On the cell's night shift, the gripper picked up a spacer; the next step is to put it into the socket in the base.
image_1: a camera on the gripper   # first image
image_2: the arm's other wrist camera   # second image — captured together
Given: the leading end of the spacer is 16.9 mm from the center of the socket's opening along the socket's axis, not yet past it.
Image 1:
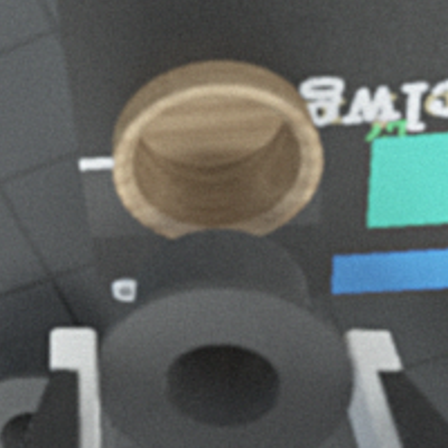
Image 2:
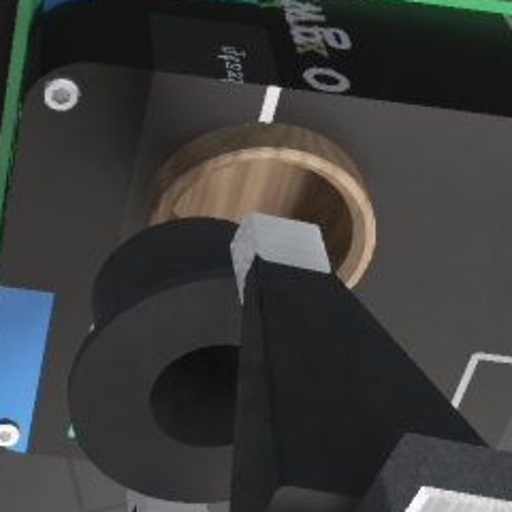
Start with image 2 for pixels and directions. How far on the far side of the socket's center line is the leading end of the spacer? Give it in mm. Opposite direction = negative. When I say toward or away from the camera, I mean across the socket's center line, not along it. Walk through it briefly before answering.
Image 2: leading end at (189, 298), socket at (260, 243)
Image 1: leading end at (219, 295), socket at (216, 171)
Let g be the gap along the axis, d the offset away from image 2's camera, and s the offset to the right in image 2
s ≈ -11.5 mm
In image 2 it looks 6.1 mm out along the axis: 0.63 g + 0.78 d + 0.04 s = 6.1
In image 1 it looks 20.4 mm out along the axis: 0.65 g - 0.2 d - 0.74 s = 20.4
Solving: g = 16.7 mm, d = -5.1 mm
=> -5.1

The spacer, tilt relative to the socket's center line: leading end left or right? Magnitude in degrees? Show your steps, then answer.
Leading end at (189, 298)
20 mm back along its center line: (216, 396)
If it were straight, that would be at (199, 402)
The difference has a component of 17.2 px right
At about 7.87 px/mm, that's 17.2 / 7.87 = 2.2 mm
Its tail end leans asin(2.2 / 20) = 6° that way, so its leading end points left
=> left, 6°

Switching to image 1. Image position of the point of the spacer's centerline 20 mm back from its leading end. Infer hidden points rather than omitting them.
(222, 385)

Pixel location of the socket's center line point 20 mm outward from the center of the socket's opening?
(227, 253)

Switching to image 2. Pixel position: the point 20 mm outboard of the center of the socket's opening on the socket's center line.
(277, 331)

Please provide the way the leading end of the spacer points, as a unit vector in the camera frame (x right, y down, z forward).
[-0.04, -0.48, 0.88]

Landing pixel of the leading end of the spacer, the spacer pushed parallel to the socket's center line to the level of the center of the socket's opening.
(181, 225)

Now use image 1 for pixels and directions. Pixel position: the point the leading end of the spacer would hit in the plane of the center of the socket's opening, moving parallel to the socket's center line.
(211, 226)

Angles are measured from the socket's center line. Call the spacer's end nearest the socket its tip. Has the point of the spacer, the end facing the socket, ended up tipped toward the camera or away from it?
Away from it

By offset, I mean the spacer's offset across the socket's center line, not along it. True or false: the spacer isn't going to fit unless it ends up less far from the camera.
True

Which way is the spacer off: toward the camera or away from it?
Away from the camera, 12.5 mm.
